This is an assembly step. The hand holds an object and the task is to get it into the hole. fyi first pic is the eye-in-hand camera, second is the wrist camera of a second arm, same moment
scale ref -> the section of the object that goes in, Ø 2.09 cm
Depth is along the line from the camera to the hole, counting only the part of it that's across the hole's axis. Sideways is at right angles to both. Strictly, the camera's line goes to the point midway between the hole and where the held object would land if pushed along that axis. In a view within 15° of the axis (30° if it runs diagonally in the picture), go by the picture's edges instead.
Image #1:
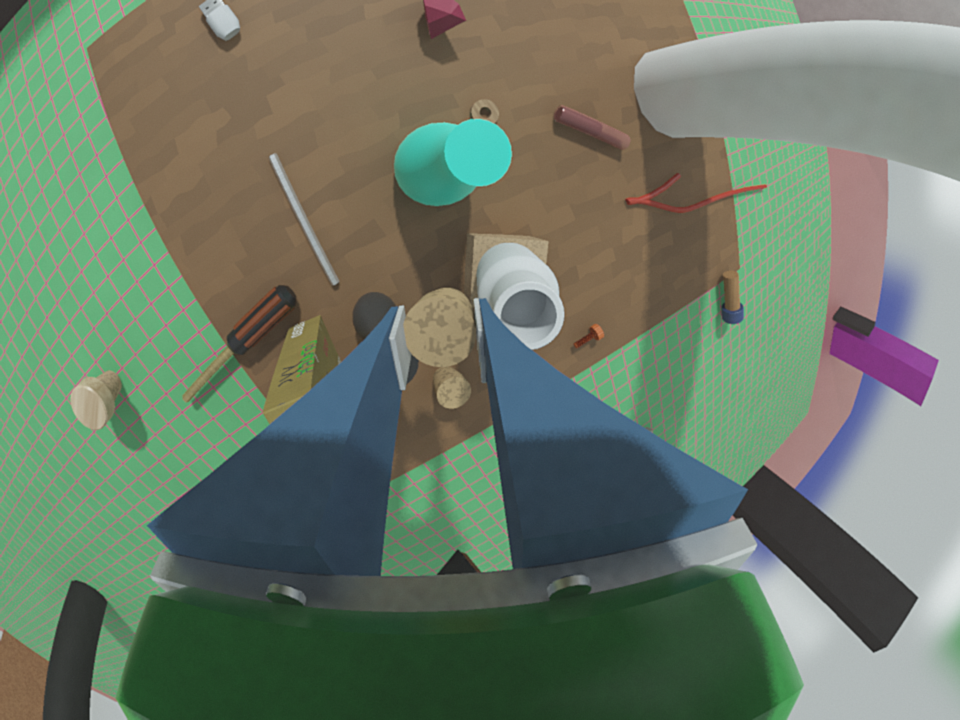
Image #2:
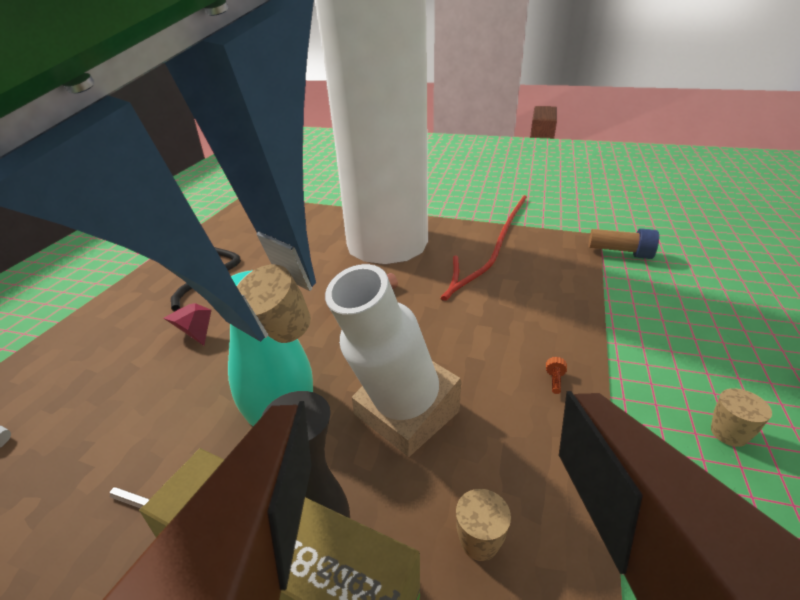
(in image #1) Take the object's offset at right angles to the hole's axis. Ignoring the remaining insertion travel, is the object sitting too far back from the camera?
No.
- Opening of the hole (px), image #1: [529, 317]
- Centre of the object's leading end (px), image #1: [447, 310]
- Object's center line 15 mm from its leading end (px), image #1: [442, 325]
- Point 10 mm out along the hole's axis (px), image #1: [532, 325]
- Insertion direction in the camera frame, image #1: [-0.02, -0.41, 0.91]
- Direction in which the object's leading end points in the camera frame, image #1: [0.04, -0.43, 0.90]
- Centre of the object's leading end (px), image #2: [290, 324]
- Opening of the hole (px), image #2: [356, 287]
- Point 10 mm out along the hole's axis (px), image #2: [348, 271]
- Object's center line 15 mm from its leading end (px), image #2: [271, 301]
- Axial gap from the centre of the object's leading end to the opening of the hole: 7.6 mm
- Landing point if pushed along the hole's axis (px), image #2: [298, 335]
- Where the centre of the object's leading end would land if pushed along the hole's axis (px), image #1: [449, 304]
